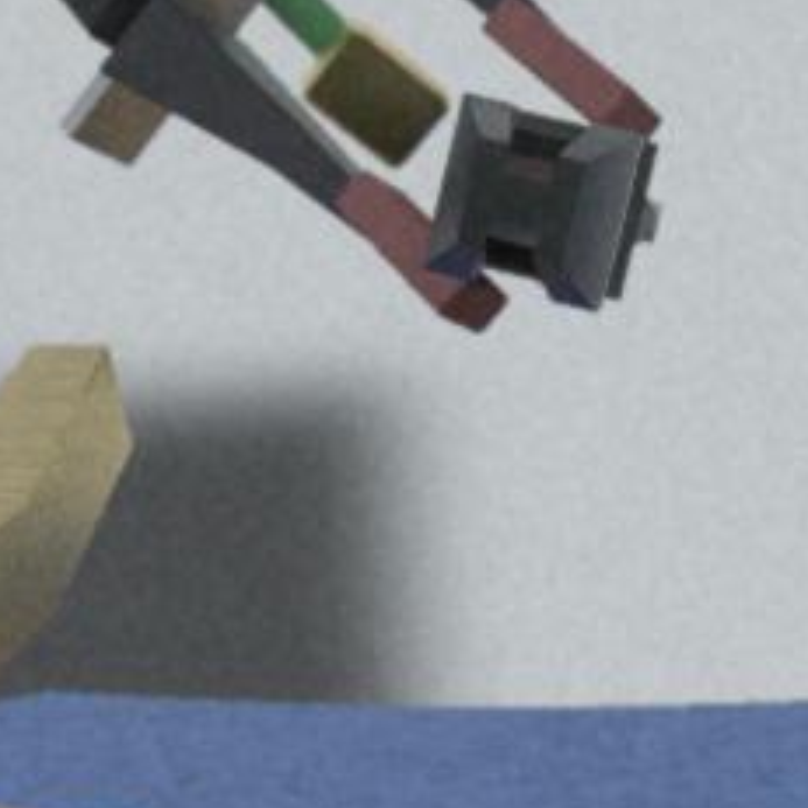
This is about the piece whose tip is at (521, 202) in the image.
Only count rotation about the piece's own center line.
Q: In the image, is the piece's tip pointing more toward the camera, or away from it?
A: Toward
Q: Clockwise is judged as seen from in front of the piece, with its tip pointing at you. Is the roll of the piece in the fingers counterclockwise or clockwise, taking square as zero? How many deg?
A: Counterclockwise, 27°
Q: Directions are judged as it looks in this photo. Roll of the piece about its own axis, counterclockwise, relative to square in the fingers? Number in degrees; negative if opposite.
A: 27
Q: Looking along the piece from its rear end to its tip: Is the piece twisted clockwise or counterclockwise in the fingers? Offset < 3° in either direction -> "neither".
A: Clockwise
